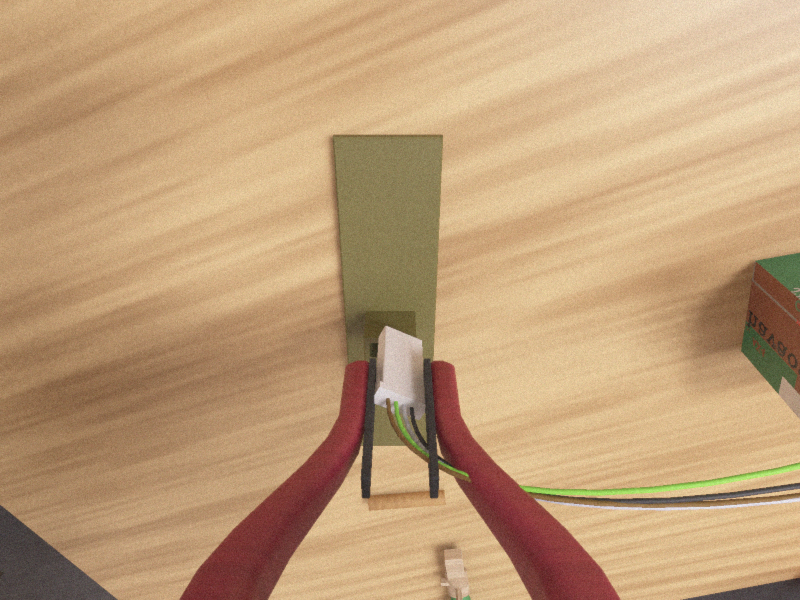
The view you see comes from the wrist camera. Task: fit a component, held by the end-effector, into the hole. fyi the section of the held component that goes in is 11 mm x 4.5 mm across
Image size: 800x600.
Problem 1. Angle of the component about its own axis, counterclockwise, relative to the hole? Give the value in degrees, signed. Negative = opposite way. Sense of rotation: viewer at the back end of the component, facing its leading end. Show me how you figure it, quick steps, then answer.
Across its leading end, its midline runs from (381,331) to (418,346)
Matched to the hole, that would run from (379,338) to (420,338)
So it's rolled about 26° clockwise
Final answer: -26

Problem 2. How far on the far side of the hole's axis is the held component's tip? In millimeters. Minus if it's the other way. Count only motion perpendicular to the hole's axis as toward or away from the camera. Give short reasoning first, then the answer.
Leading end at (400,338), hole at (390,350)
Gap along the axis ≈ 2.9 mm
Pushed straight in, it lands at (400,332)
Its miss has a component of 18.2 px toward the camera
Scale that way ≈ 2.9 px/mm
Offset = 18.2 / 2.9 = 6.3 mm
Final answer: -6.3

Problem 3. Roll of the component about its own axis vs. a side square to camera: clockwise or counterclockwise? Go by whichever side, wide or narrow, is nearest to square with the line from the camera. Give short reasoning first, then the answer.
Across its leading end, its midline runs from (381,331) to (418,346)
Square to the camera, that would run from (379,338) to (420,338)
So it's rolled about 26° clockwise
Final answer: Clockwise

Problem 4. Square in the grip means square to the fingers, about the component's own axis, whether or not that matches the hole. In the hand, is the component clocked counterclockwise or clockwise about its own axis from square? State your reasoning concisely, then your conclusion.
Across its leading end, its midline runs from (381,331) to (418,346)
Square in the fingers, that would run from (379,338) to (420,338)
So it's rolled about 26° clockwise
Final answer: Clockwise

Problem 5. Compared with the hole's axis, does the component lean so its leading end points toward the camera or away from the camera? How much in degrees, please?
1° away
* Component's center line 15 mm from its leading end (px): (400,374)
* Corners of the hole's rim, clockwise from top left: (369,343), (410,343), (410,357), (369,357)
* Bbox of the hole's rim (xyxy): [369, 343, 410, 357]
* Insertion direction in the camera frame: [0.00, -0.54, 0.84]
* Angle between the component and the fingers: 1°
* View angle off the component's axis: 36°
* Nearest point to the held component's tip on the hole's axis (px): (389,356)
